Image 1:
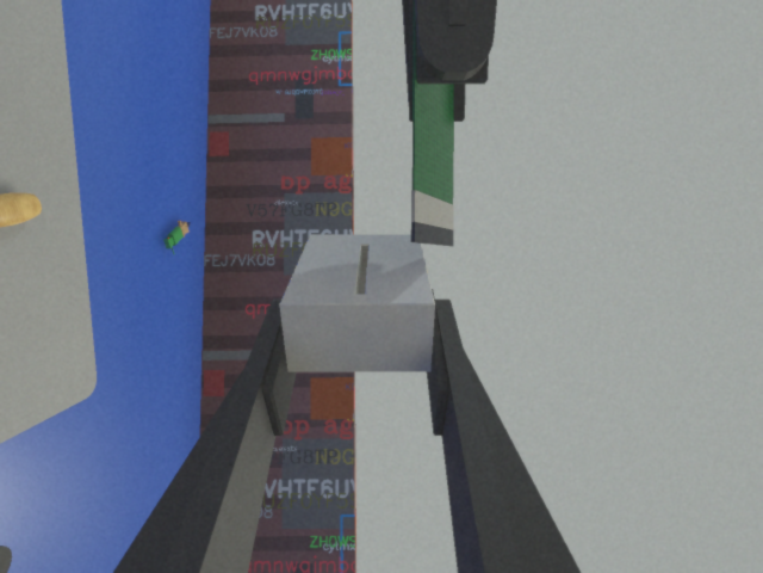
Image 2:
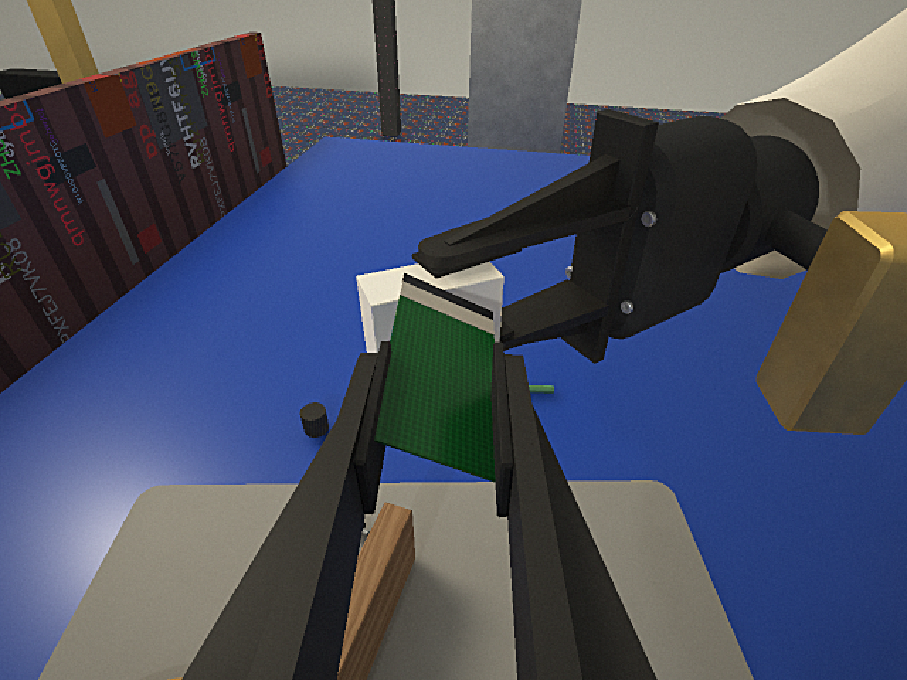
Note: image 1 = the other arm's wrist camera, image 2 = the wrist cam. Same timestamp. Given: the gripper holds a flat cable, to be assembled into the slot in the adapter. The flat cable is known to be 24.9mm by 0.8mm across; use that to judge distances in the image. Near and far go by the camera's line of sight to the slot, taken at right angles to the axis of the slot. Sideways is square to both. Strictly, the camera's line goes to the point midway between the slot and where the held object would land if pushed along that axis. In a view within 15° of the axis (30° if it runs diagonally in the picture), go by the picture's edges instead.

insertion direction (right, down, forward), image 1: [0.00, 0.89, 0.46]
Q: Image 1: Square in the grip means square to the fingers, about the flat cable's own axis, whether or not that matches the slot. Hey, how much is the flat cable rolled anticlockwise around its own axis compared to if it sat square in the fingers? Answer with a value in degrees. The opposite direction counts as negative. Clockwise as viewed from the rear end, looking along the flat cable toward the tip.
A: -26.9
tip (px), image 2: (449, 293)
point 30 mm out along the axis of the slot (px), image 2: (493, 403)
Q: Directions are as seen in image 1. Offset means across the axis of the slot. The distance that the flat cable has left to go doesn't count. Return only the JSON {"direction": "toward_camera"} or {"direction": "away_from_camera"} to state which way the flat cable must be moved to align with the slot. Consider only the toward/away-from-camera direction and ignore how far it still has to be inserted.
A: {"direction": "toward_camera"}
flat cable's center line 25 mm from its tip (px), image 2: (445, 356)
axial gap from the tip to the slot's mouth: 4.7 mm
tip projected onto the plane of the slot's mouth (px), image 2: (442, 285)
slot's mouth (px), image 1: (362, 266)
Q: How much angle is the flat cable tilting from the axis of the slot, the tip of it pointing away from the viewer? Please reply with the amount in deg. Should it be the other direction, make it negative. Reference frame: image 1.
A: -23.6
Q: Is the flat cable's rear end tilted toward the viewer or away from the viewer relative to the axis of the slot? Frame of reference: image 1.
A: away
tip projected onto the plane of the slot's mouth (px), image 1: (433, 264)
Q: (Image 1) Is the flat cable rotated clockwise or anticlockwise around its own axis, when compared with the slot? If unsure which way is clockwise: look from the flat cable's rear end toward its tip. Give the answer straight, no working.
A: clockwise
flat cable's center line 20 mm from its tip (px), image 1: (435, 152)
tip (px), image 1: (434, 244)
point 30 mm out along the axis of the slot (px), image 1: (359, 122)
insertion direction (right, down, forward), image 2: [-0.38, -0.56, 0.74]
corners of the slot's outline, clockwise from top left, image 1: (361, 244), (368, 244), (364, 293), (355, 293)
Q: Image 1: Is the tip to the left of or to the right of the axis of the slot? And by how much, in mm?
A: right, 15.8 mm
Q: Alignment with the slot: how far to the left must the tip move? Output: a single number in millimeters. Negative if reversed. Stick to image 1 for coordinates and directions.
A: 15.8
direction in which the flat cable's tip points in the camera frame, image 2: [0.03, -0.61, 0.79]
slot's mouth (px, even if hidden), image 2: (447, 332)
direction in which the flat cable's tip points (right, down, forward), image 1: [0.00, 1.00, 0.06]
